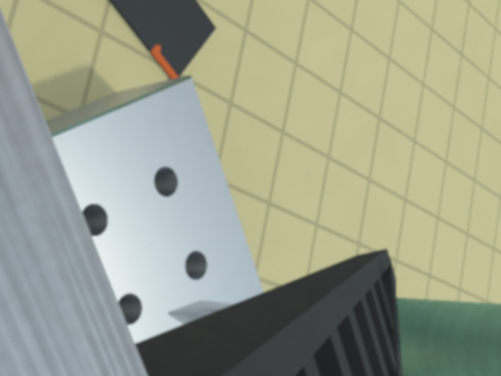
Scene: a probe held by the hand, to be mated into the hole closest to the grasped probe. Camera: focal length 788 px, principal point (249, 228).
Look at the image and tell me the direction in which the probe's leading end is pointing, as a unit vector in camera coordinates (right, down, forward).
[-0.71, 0.01, 0.71]
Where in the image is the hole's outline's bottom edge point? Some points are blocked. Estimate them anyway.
(127, 325)
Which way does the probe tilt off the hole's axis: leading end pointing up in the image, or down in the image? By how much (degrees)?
0 degrees
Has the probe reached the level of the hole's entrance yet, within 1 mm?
No
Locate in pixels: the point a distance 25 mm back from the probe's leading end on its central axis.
(275, 323)
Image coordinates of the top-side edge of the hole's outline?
(131, 293)
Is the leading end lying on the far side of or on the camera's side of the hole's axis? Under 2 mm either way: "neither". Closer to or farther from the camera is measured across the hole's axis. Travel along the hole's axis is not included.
neither
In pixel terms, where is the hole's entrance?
(129, 309)
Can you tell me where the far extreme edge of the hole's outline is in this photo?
(142, 310)
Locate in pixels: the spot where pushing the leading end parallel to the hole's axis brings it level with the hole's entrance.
(129, 309)
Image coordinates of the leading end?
(170, 313)
